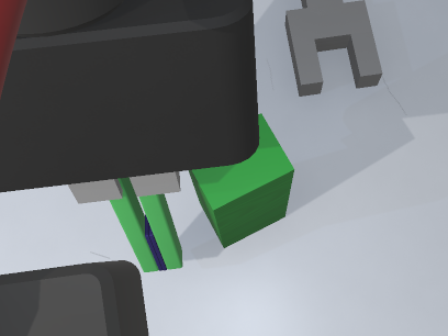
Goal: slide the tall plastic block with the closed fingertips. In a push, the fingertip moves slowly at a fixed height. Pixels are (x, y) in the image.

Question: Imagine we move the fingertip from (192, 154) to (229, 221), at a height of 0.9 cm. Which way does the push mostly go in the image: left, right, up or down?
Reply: down

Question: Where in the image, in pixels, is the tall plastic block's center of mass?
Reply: (240, 188)

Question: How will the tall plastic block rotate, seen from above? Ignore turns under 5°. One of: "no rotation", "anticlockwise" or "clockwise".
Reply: anticlockwise
